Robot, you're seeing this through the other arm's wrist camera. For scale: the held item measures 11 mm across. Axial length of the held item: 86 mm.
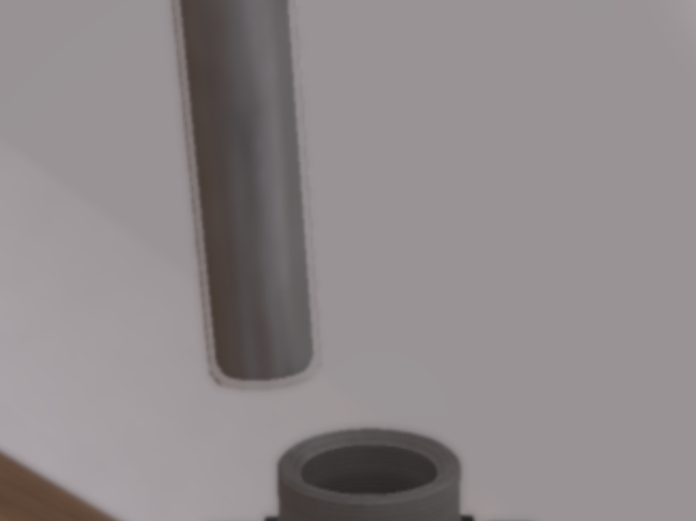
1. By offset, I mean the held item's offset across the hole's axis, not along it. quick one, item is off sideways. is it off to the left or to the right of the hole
to the left
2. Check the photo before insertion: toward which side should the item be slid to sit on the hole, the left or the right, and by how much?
The right, 9.8 mm
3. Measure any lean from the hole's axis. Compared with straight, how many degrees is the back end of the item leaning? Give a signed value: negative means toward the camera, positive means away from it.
+2.5°
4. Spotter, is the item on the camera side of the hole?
No
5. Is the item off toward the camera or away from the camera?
away from the camera
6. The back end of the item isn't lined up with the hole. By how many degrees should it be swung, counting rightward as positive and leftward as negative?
+2.7°
